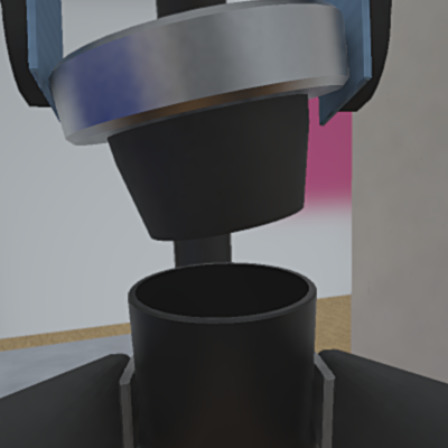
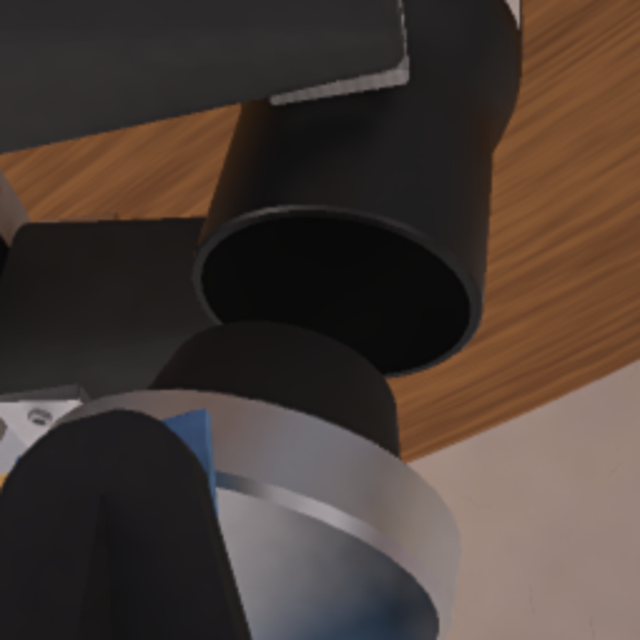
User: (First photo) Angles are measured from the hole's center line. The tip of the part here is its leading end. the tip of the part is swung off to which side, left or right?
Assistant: right
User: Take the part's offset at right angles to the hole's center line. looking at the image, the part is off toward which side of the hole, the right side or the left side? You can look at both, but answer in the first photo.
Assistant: the right side
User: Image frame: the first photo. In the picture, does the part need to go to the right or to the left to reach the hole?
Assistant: It needs to go to the left.
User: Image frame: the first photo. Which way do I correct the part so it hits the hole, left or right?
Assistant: left
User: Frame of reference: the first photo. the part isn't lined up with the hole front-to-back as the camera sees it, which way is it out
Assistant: forward, toward the camera
